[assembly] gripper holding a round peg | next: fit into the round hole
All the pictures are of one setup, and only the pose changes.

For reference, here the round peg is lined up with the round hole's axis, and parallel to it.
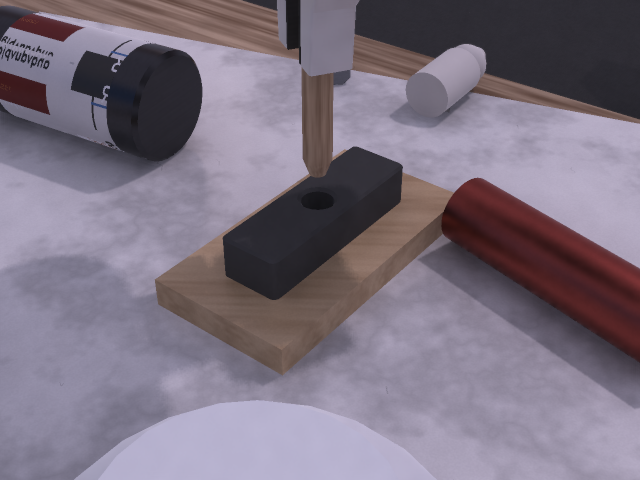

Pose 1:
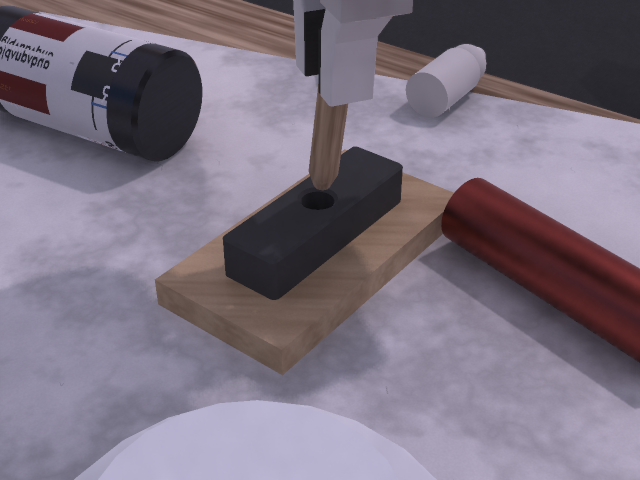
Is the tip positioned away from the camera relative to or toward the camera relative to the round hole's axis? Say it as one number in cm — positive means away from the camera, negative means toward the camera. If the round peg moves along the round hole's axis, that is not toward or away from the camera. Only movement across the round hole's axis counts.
0.0

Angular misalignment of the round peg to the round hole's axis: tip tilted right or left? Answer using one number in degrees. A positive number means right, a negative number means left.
-5

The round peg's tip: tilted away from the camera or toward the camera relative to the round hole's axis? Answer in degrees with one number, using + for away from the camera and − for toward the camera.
10
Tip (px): [321, 184]
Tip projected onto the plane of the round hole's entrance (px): [321, 198]
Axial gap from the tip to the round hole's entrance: 0.6 cm

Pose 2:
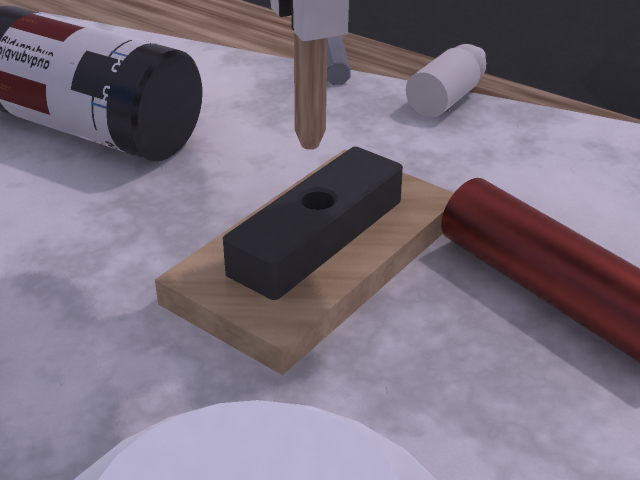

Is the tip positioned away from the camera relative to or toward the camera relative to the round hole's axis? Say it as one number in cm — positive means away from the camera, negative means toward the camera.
-0.4

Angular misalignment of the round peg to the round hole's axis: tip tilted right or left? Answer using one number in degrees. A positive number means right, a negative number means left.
-1

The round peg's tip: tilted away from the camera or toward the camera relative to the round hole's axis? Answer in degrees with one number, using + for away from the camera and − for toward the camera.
2
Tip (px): [310, 144]
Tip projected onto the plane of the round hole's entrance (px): [310, 204]
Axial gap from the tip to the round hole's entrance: 2.7 cm

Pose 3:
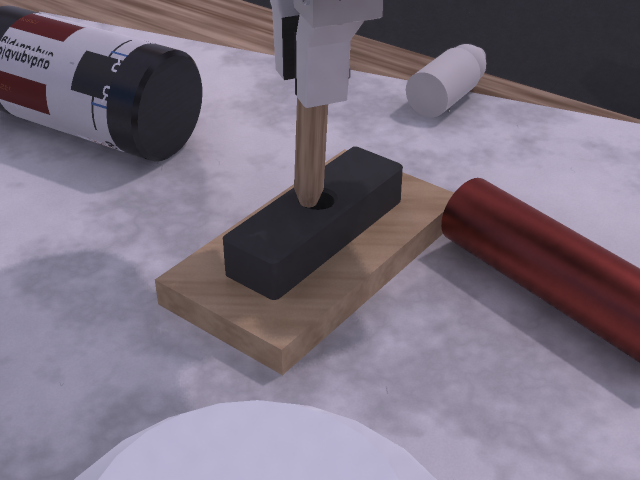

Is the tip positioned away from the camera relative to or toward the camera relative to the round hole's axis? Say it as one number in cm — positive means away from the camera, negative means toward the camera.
-0.4

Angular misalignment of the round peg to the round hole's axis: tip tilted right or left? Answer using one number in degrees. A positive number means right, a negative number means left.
-3

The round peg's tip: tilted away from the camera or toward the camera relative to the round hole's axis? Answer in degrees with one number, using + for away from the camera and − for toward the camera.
-3
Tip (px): [308, 202]
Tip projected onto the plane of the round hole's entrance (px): [308, 203]
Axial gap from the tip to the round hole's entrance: 0.0 cm

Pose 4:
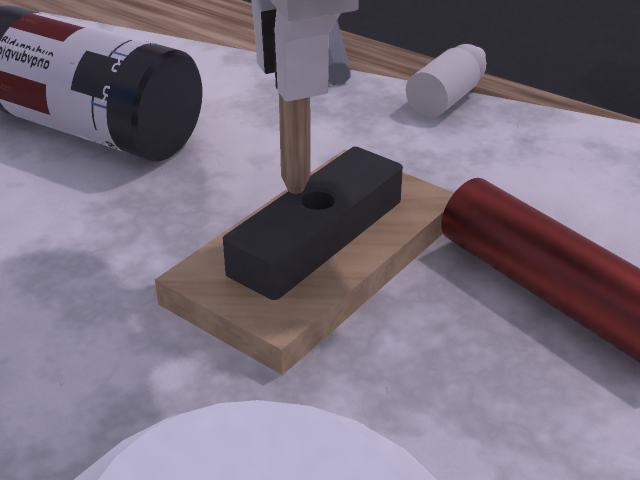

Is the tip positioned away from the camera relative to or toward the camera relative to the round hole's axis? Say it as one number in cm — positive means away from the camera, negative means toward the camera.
0.4

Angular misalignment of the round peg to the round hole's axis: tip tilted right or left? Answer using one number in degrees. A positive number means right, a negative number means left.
0

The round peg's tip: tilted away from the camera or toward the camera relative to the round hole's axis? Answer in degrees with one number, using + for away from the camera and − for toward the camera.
3
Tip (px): [295, 188]
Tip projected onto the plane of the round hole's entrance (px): [296, 193]
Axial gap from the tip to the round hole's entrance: 0.2 cm

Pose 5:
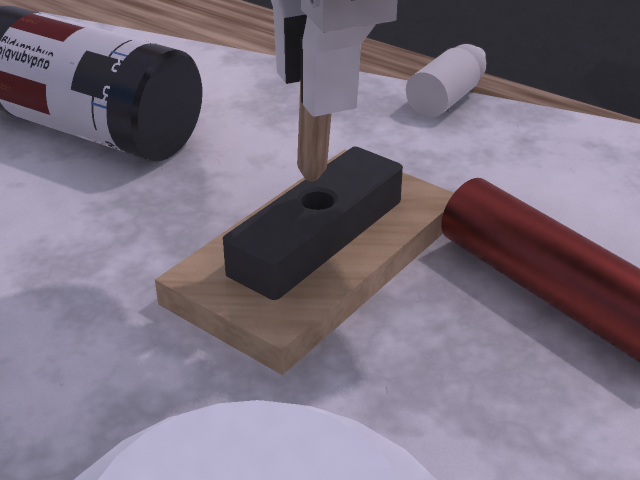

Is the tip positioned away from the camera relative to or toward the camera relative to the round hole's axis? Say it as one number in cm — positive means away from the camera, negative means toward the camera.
0.1

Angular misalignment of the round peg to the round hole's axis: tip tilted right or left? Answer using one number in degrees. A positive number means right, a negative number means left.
-2

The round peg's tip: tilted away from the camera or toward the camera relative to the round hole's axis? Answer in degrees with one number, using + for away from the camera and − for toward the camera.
21
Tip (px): [311, 174]
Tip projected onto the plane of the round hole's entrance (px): [311, 197]
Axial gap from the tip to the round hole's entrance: 1.0 cm

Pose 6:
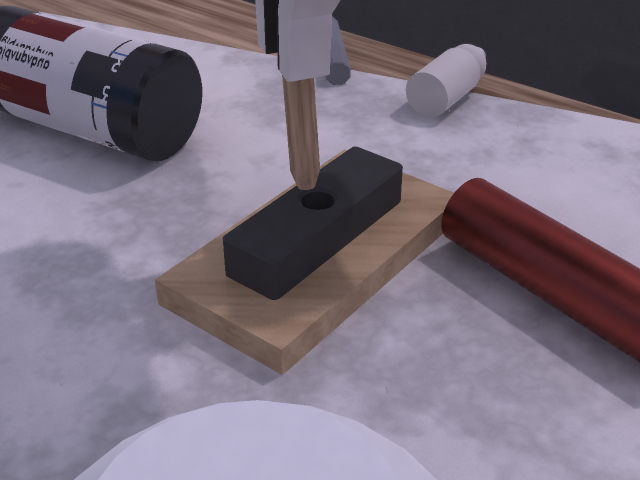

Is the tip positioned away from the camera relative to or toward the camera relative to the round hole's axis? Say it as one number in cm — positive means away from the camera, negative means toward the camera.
-0.3

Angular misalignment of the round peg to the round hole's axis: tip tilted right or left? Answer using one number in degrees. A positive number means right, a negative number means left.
4

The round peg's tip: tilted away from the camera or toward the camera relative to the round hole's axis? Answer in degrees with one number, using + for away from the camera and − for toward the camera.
-10
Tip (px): [306, 186]
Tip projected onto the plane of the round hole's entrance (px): [306, 202]
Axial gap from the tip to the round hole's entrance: 0.7 cm
